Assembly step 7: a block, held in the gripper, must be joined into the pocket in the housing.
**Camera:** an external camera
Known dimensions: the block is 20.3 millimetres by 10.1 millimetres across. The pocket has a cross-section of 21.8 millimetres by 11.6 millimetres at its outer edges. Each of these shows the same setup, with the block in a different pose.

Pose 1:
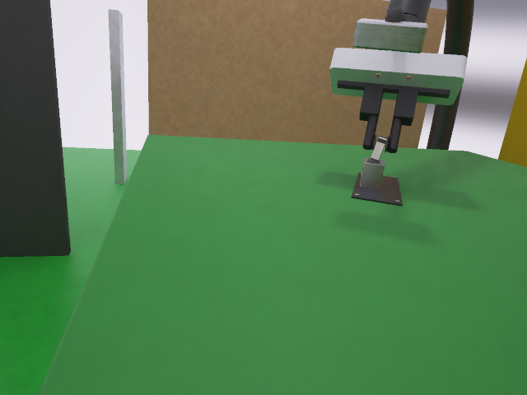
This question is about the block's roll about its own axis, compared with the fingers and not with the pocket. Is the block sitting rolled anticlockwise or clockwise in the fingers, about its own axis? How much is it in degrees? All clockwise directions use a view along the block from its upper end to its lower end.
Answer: 0 degrees
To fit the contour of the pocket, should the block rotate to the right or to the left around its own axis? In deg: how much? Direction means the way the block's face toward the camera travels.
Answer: 2 degrees right
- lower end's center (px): (374, 158)
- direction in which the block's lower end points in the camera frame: [-0.27, 0.90, 0.34]

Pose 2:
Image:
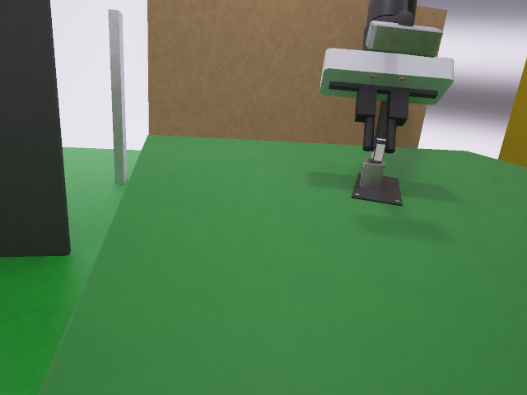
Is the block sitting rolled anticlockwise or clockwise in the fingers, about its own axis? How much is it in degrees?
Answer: 0 degrees
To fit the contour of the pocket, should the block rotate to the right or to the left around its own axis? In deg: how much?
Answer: 11 degrees left
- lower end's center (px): (376, 160)
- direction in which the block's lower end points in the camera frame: [-0.11, 0.94, 0.32]
